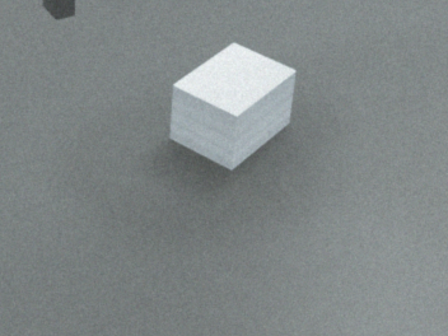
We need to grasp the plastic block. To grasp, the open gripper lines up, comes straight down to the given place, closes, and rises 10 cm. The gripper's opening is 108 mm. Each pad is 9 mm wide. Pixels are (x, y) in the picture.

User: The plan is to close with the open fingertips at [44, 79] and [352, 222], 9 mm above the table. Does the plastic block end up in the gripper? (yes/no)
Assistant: no
